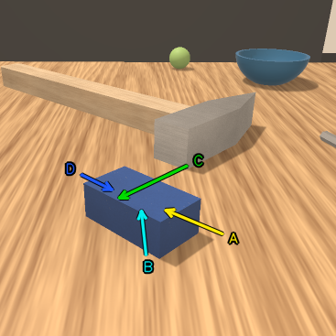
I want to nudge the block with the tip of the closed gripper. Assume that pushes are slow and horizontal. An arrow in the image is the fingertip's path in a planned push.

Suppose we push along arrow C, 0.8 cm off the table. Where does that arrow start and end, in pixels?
From (186, 165) to (119, 197)

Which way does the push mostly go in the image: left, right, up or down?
left

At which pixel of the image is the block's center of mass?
(140, 207)

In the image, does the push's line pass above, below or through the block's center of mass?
Above it

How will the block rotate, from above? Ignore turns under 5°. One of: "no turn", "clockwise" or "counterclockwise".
counterclockwise
